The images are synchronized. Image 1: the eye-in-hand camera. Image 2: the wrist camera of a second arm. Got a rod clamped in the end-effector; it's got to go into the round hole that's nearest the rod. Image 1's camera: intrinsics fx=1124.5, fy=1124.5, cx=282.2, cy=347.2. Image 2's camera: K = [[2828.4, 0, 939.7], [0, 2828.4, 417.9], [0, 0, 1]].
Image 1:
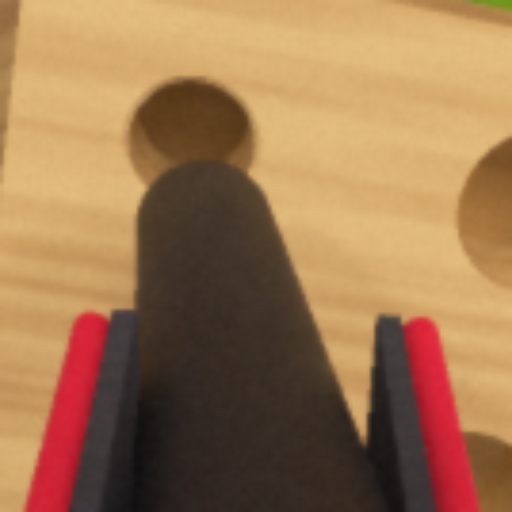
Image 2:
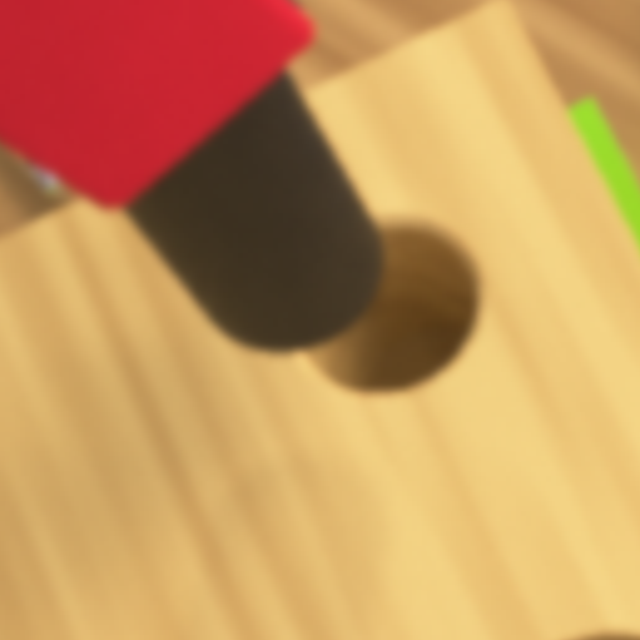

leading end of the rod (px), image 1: (204, 227)
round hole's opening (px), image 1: (191, 146)
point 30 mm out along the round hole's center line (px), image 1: (186, 202)
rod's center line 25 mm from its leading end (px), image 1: (216, 293)
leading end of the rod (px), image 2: (288, 263)
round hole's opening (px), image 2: (384, 305)
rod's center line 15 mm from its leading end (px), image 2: (246, 201)
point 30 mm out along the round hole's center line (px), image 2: (301, 174)
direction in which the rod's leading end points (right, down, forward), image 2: [0.03, 0.31, 0.95]
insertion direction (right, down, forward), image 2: [0.07, 0.36, 0.93]
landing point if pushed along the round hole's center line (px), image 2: (349, 352)
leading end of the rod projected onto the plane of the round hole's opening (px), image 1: (205, 184)
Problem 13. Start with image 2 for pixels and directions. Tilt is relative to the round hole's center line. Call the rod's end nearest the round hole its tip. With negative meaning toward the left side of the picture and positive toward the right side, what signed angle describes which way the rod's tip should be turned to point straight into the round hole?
+2°
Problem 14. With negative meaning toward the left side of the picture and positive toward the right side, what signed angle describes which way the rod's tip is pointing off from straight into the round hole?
-2°
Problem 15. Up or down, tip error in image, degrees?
Up 3°
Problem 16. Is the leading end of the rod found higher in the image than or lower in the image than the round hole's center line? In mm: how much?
5 mm lower
